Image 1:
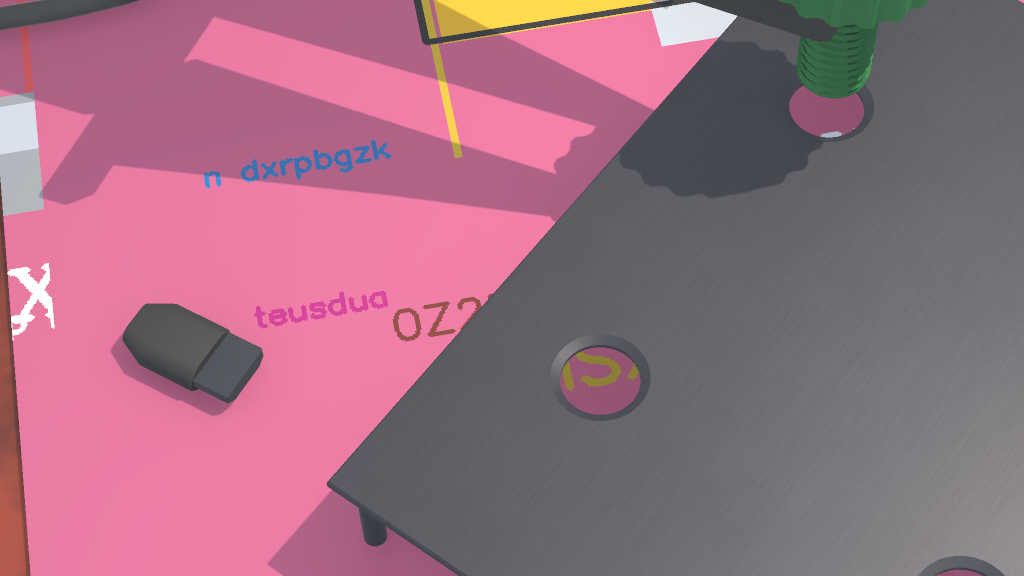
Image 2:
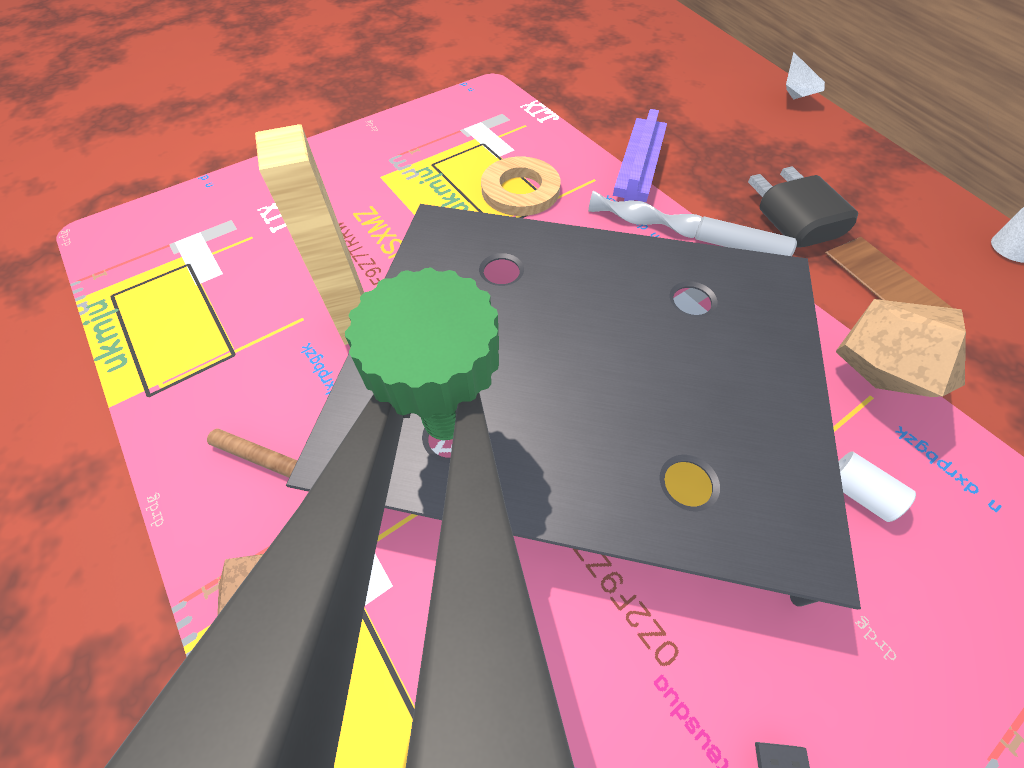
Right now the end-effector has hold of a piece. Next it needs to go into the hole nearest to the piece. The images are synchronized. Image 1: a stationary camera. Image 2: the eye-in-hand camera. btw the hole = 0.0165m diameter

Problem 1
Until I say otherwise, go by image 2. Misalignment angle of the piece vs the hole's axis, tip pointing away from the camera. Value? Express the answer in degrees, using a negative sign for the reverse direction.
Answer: 0.0

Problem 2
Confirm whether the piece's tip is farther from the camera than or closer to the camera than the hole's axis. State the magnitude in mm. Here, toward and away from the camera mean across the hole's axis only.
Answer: Farther, 0.1 mm
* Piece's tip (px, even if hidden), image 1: [832, 71]
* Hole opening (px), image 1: [827, 104]
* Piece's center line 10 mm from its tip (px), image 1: [837, 42]
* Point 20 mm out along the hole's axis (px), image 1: [836, 47]
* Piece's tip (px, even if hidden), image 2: [446, 420]
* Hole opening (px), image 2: [450, 435]
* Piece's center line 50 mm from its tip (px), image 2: [424, 330]
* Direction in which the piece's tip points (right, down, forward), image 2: [0.00, 0.53, 0.85]
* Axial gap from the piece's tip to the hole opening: 11.6 mm
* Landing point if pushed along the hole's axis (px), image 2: [450, 435]
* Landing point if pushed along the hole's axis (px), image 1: [827, 104]
